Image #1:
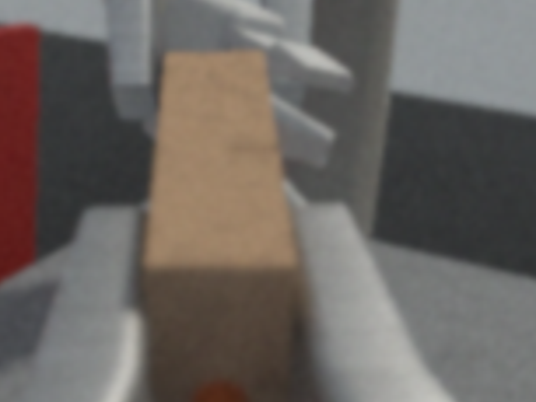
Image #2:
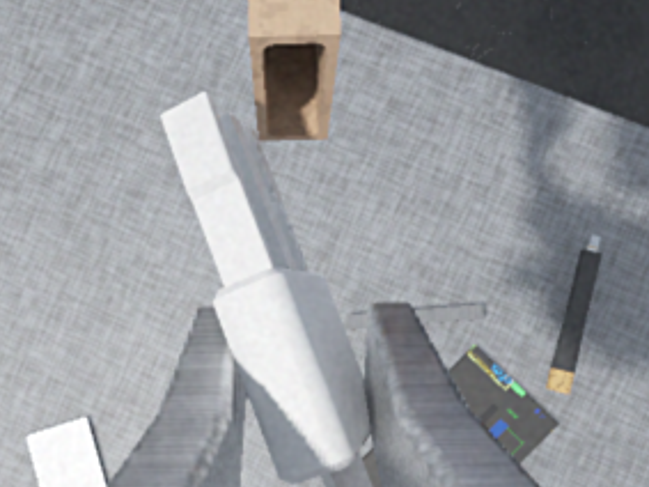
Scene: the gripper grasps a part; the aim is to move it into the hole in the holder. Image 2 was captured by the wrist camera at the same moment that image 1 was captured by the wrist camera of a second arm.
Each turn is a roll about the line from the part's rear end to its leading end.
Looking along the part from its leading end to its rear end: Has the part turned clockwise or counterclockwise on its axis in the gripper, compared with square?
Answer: clockwise
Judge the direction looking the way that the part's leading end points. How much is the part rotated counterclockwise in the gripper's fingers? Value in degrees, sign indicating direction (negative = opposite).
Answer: 17
